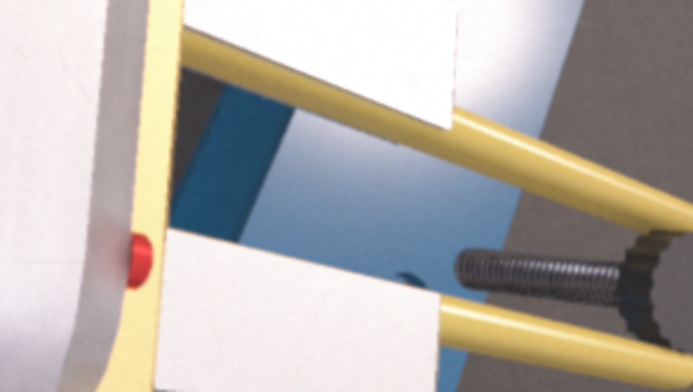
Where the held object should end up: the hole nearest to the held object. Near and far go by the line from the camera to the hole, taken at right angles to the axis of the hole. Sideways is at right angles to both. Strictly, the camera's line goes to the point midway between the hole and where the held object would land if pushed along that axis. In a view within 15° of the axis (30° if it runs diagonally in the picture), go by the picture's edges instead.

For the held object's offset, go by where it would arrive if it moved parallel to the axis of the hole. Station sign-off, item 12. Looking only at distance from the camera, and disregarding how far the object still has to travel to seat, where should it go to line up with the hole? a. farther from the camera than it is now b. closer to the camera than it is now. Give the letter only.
a

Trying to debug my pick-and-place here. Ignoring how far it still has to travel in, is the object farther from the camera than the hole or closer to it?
Closer

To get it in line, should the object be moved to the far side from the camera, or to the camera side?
To the far side from the camera, 2 mm.

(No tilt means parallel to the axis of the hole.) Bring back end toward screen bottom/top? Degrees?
Toward screen top, 12°

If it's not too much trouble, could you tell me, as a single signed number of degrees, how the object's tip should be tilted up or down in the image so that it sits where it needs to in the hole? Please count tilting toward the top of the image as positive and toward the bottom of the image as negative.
-12°

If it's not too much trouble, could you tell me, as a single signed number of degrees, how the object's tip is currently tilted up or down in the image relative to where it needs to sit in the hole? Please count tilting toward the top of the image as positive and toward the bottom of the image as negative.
+12°

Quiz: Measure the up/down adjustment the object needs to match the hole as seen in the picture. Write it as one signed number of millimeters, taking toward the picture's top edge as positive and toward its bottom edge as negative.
-2 mm

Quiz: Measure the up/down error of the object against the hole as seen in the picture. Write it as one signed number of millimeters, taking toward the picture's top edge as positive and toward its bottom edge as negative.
+2 mm
